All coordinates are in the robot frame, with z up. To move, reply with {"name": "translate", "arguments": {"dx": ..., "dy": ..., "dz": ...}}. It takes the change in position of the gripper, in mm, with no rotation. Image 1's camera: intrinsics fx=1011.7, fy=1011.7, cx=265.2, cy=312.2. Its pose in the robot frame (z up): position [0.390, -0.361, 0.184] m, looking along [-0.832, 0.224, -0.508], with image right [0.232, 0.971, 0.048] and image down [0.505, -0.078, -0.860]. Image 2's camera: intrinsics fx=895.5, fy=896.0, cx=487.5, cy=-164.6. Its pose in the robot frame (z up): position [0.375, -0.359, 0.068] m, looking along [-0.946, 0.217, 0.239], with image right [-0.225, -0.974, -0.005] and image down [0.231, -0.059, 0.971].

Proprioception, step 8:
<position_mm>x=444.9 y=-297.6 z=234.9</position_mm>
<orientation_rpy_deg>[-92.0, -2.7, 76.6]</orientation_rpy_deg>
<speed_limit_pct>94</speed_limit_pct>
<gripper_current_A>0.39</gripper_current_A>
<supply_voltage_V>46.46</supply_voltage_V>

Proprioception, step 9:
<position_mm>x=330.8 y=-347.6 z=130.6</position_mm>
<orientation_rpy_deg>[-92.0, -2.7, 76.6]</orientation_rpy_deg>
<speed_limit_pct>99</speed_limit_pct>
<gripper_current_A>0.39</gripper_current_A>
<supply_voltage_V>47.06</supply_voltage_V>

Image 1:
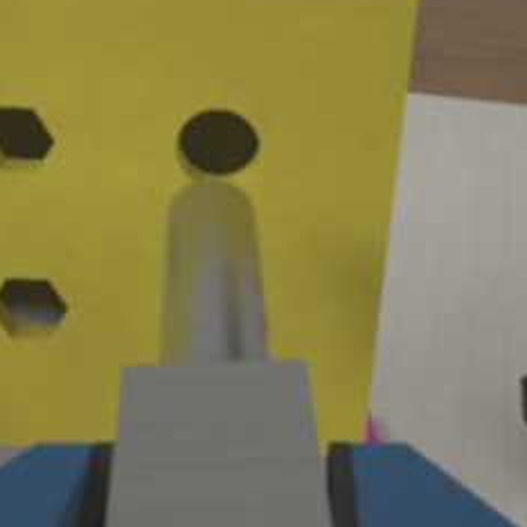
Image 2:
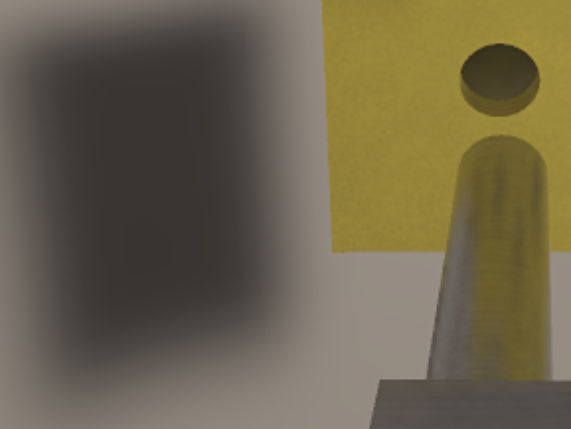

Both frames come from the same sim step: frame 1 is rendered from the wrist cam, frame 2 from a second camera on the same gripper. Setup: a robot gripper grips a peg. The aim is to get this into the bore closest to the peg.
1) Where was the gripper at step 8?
x=444.9 y=-297.6 z=234.9
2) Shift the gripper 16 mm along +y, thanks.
{"name": "translate", "arguments": {"dx": 0.0, "dy": 16.0, "dz": 0.0}}
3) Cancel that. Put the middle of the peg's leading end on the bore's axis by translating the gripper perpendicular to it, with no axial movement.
{"name": "translate", "arguments": {"dx": 0.0, "dy": 0.0, "dz": 0.0}}
